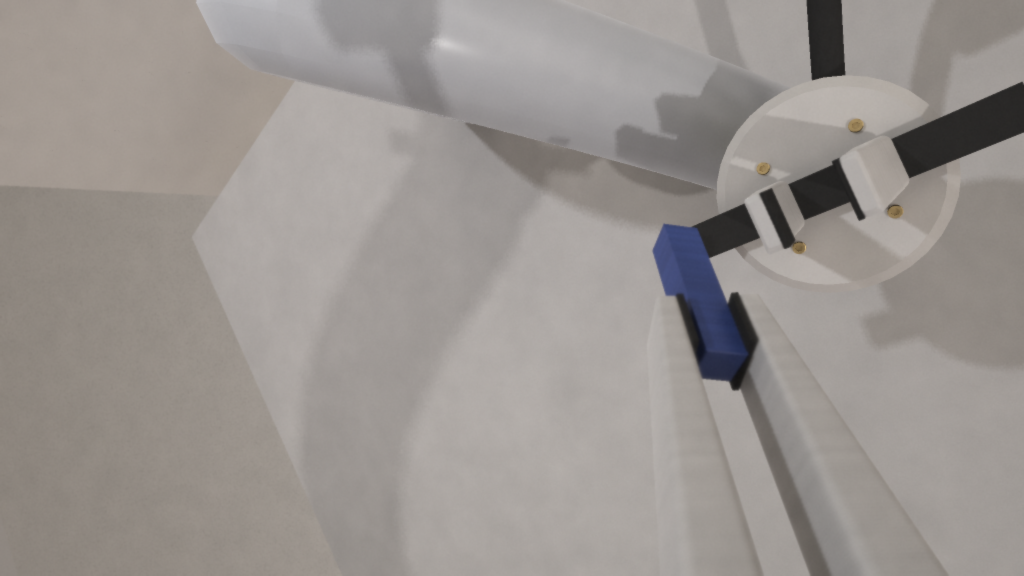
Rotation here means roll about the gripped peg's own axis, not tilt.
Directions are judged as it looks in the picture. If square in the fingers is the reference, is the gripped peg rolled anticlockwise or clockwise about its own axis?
clockwise
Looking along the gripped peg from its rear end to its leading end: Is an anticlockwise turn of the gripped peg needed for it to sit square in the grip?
yes
